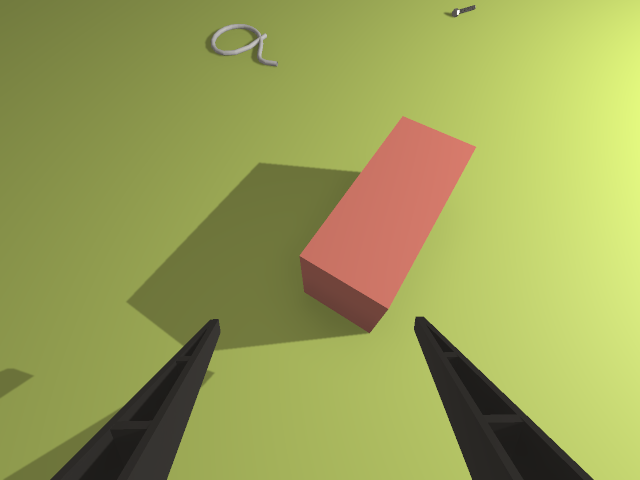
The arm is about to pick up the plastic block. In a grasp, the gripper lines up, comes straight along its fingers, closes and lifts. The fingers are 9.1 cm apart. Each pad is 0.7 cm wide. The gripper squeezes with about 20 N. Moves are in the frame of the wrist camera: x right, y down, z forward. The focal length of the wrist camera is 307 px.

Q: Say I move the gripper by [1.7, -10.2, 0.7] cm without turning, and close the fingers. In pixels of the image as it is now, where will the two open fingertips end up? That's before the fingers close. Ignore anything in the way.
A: [260, 113] and [445, 111]

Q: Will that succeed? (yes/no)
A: no
